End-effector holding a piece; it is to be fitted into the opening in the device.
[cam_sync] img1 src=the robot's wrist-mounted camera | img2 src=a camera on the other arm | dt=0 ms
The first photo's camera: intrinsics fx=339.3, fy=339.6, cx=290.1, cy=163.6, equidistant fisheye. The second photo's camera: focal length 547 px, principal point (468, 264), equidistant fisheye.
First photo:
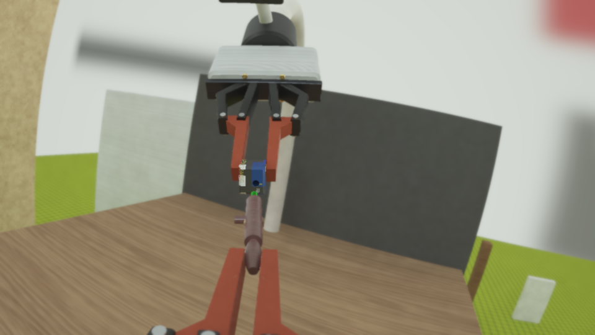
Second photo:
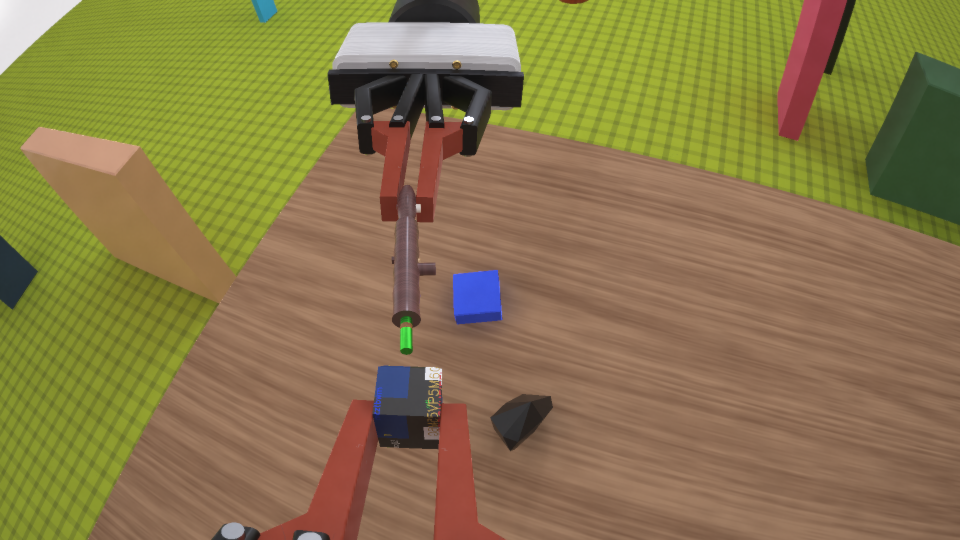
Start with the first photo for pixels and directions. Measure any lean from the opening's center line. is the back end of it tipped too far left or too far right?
right

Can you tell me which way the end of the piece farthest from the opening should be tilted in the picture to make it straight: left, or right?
Left

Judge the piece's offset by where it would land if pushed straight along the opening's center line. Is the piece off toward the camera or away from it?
away
